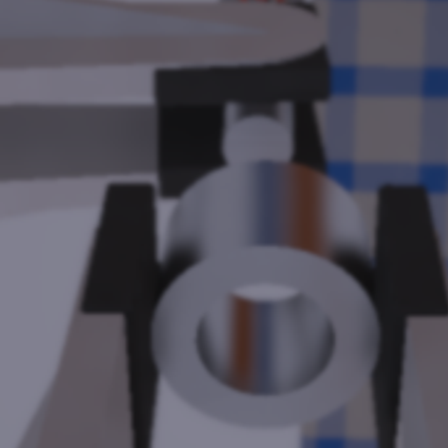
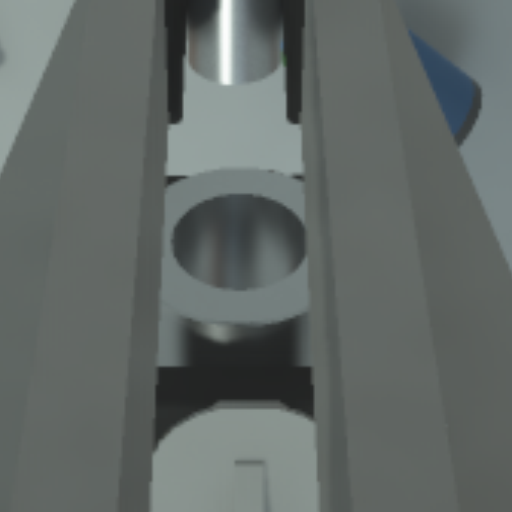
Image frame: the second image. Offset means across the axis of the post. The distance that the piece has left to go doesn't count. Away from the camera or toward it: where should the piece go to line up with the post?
Toward it
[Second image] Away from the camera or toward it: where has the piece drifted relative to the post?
Away from it
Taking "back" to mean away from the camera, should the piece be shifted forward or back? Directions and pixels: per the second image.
forward
